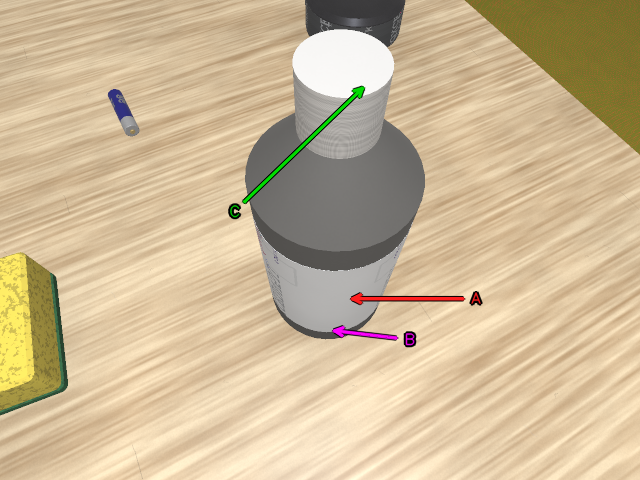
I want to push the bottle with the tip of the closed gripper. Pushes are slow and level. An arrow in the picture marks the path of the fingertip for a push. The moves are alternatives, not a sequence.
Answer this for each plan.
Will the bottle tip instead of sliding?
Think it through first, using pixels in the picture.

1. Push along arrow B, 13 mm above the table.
Center of mass: (330, 232)
Path: (395, 338) to (334, 330)
The push is 13 mm up, and the edge of the base is 34 mm past the center of mass.
Tipping takes table friction over about 2.6, and most tables have less.
Answer: No.

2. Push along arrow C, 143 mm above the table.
Center of mass: (330, 232)
Path: (244, 201) to (362, 88)
The push is 143 mm up, and the edge of the base is 34 mm past the center of mass.
Tipping takes table friction over about 0.2, and most tables have more.
Answer: Yes.
